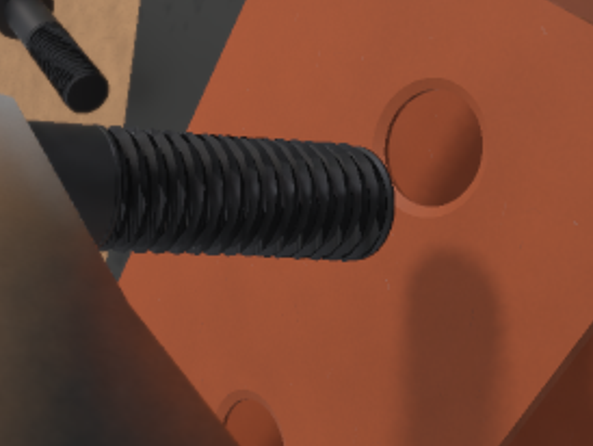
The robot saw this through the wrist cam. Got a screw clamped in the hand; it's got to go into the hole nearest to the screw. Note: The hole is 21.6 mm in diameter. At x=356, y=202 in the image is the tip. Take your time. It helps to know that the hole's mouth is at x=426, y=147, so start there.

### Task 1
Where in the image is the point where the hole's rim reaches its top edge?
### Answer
x=432, y=88

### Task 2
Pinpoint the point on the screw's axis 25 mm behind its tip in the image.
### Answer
x=225, y=195

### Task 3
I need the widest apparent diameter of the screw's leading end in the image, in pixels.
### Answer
108

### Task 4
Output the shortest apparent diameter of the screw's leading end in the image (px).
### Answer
74

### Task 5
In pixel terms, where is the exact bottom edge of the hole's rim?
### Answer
x=420, y=206

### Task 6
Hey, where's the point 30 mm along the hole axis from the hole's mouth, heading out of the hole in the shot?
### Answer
x=293, y=130

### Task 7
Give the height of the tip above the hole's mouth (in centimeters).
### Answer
2.04

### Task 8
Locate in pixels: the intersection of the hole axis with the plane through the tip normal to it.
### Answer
x=337, y=135

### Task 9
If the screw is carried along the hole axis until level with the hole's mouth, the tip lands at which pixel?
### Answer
x=447, y=211

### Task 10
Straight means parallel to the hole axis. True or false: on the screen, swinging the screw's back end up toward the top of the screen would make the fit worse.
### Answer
False

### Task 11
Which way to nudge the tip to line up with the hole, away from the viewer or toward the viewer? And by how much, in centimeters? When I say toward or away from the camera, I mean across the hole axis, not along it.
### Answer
0.58 cm away

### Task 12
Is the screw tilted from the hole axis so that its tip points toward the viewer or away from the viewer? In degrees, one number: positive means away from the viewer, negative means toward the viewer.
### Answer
-4

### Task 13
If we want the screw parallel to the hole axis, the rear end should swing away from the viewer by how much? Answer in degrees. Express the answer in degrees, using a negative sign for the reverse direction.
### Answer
-4
